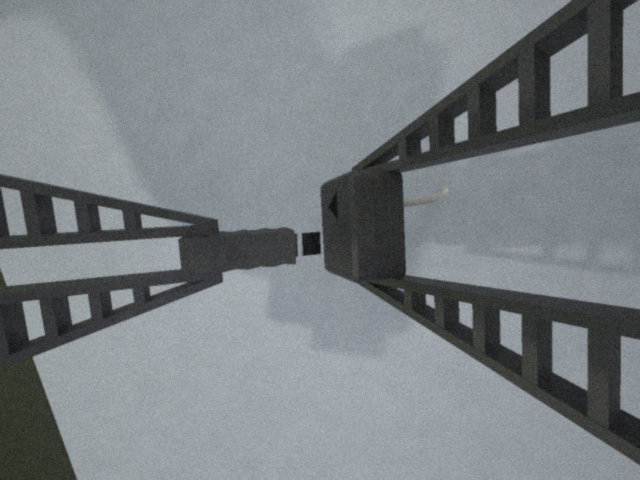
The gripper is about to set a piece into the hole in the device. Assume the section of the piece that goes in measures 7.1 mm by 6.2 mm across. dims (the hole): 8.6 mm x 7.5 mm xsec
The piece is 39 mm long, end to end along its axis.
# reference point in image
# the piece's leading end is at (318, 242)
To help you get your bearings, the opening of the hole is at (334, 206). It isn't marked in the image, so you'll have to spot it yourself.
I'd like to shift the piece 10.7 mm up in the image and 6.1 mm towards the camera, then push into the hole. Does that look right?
Not yet. Roll the piece 5 degrees counterclockwise, as seen from its rear end. Then make that move, and guide it straight in.
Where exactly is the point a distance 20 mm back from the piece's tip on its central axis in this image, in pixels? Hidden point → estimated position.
(254, 247)
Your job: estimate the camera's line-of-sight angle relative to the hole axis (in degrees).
68
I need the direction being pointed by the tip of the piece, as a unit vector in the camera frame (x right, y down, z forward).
[0.95, -0.08, 0.32]
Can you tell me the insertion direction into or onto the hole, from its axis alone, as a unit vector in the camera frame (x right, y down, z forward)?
[0.94, -0.07, 0.32]
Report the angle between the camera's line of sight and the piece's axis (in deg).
72
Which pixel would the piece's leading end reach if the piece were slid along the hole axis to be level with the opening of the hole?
(328, 241)
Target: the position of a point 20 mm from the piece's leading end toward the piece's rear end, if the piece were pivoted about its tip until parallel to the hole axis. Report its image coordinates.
(254, 247)
